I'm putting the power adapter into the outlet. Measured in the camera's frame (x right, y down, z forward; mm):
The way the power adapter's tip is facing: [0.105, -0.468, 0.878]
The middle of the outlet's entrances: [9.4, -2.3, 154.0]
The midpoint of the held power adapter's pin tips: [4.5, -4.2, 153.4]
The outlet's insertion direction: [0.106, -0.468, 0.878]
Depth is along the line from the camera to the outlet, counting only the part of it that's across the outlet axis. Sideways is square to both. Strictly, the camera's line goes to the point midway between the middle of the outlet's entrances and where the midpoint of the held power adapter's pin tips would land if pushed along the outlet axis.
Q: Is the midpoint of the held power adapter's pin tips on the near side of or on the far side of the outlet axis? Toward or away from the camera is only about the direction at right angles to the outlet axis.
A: near side
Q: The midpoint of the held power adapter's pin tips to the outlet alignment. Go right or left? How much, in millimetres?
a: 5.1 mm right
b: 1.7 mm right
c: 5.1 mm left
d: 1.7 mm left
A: a
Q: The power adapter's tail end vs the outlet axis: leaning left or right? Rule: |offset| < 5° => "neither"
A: neither
